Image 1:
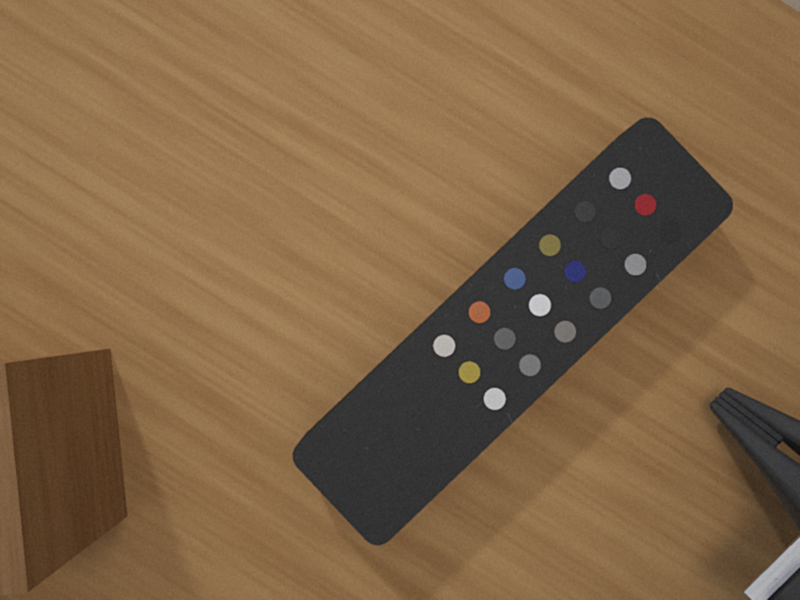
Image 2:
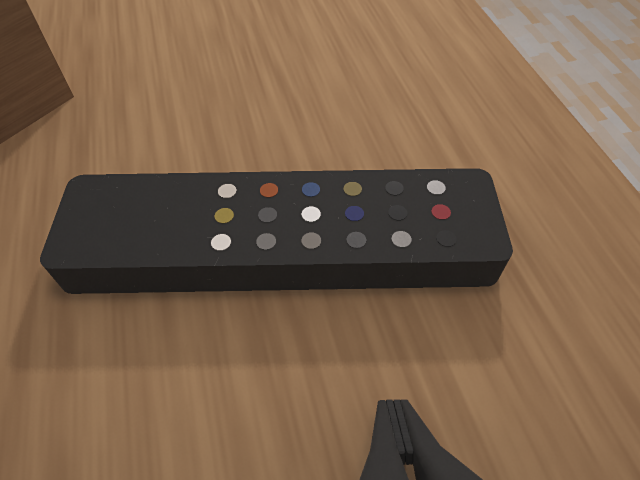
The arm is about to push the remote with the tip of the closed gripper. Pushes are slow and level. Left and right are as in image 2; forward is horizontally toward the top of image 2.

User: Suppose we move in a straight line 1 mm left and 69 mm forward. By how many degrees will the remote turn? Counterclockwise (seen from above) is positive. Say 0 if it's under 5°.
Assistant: 15

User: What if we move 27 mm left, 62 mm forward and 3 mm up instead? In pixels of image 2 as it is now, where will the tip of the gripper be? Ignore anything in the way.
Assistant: (307, 237)
